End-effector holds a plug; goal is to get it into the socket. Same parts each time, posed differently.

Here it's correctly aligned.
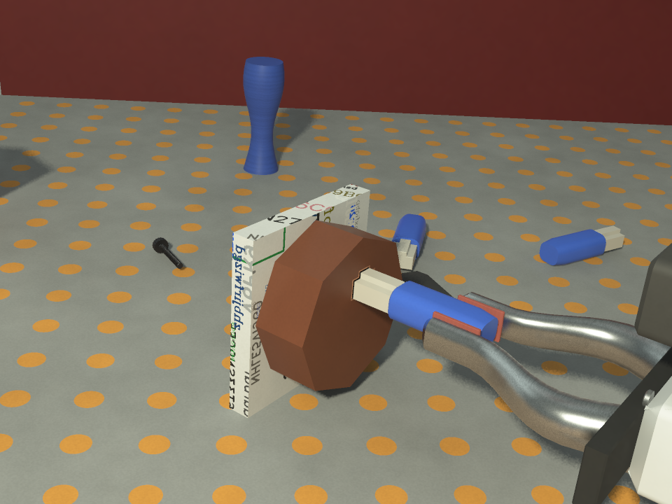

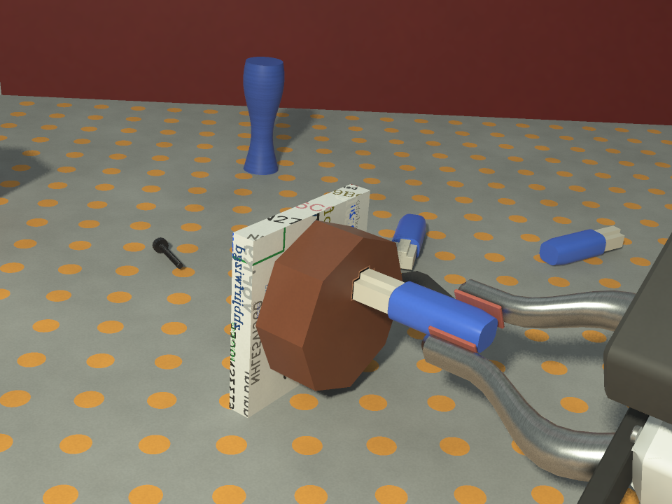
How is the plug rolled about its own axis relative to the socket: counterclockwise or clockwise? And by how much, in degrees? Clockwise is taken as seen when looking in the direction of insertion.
0°

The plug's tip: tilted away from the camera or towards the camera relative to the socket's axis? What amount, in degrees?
0°

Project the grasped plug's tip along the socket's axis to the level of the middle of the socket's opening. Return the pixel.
[362, 284]

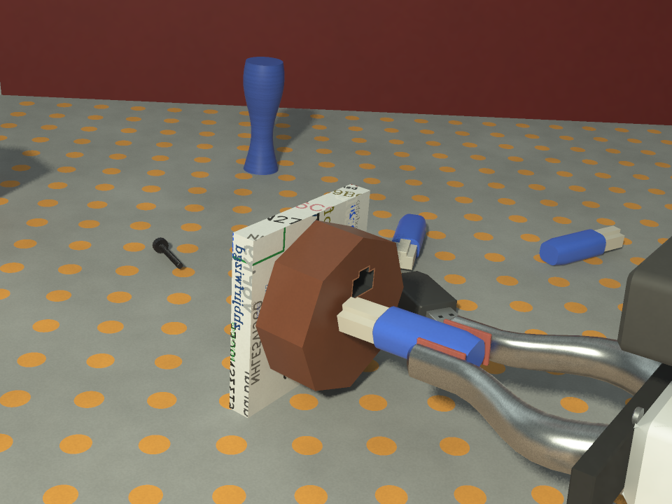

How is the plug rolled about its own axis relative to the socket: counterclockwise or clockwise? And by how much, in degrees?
counterclockwise, 13°

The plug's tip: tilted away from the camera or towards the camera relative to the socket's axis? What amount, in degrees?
away, 2°

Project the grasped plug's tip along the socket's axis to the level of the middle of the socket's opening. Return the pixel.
[342, 311]

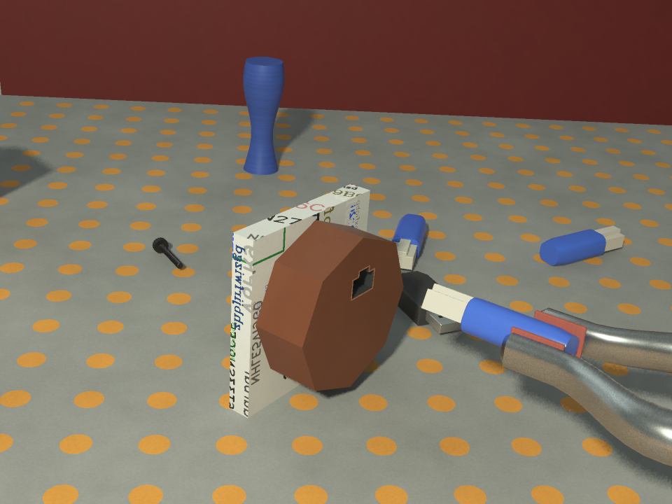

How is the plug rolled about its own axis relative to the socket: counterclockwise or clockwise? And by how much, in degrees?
clockwise, 27°

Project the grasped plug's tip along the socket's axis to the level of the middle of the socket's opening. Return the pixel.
[366, 273]

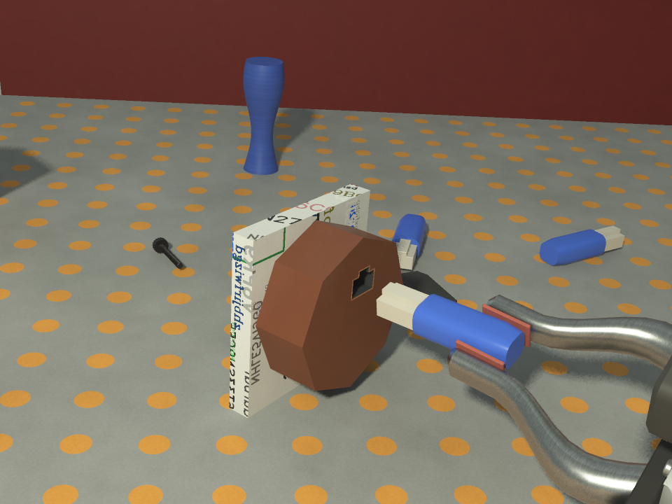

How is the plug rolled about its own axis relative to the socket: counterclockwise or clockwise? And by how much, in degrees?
counterclockwise, 11°

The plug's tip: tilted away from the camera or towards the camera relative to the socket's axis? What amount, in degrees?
0°

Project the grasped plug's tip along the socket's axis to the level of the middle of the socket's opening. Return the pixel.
[361, 288]

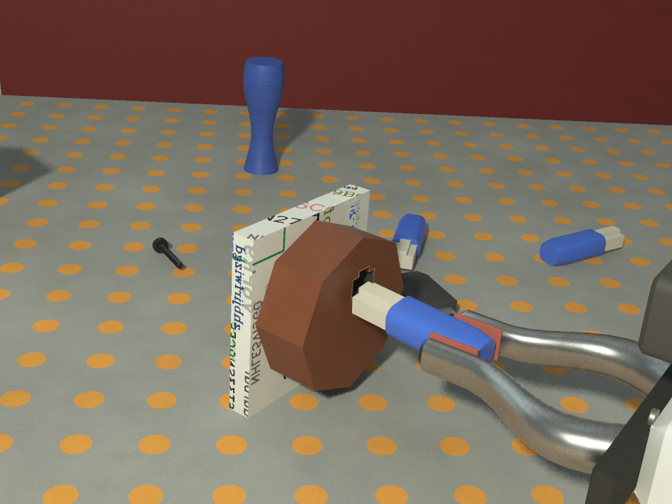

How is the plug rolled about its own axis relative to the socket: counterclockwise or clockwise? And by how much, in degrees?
counterclockwise, 7°

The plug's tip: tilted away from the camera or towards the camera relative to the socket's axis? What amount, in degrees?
away, 2°

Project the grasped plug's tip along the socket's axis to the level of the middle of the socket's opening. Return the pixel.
[354, 294]
